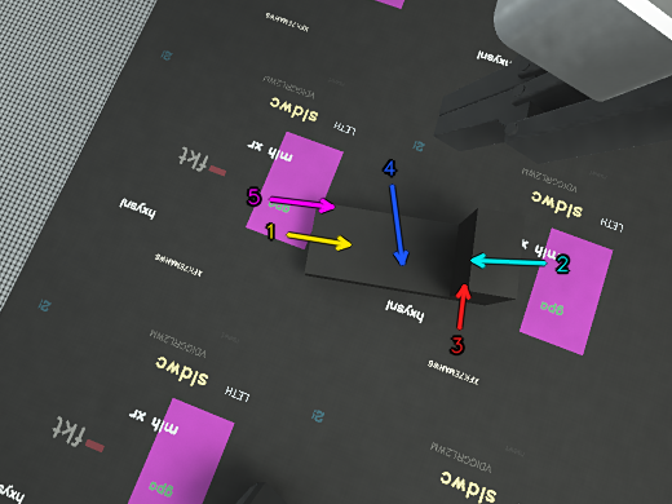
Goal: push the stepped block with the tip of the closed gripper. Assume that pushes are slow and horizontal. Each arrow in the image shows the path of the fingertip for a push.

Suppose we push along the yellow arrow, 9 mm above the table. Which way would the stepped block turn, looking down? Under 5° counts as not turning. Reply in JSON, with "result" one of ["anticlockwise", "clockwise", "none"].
{"result": "none"}
